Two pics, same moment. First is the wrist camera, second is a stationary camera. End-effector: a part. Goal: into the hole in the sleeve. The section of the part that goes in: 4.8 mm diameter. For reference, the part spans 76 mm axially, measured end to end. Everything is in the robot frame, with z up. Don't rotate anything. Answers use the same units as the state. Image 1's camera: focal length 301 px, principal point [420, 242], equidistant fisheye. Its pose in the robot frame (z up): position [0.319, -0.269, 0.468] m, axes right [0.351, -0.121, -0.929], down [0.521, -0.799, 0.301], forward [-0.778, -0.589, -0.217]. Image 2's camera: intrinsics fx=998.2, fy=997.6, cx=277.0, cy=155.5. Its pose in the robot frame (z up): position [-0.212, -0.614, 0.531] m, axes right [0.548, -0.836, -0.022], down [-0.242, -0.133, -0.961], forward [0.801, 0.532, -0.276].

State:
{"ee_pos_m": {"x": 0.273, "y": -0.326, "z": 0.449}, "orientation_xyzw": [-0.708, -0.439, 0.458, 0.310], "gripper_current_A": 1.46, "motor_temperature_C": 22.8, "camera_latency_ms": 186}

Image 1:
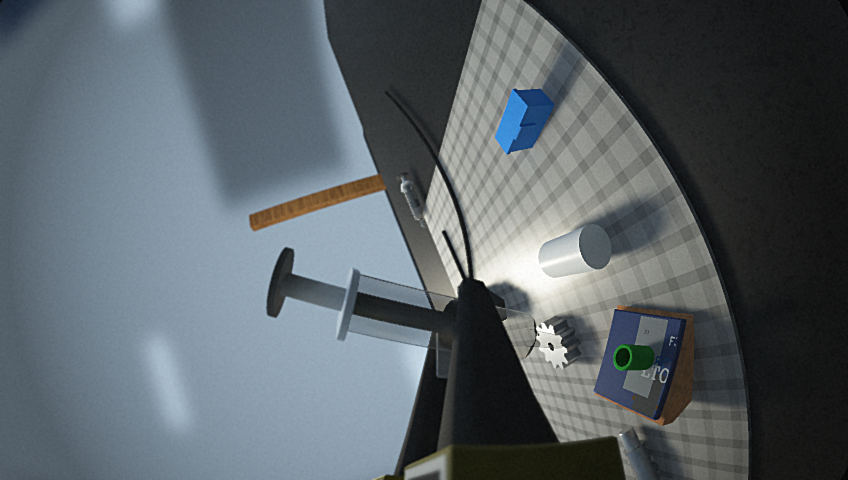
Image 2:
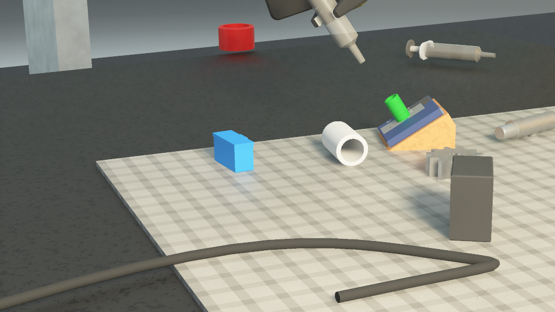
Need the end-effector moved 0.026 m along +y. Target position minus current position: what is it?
{"x": 0.000, "y": 0.026, "z": 0.000}
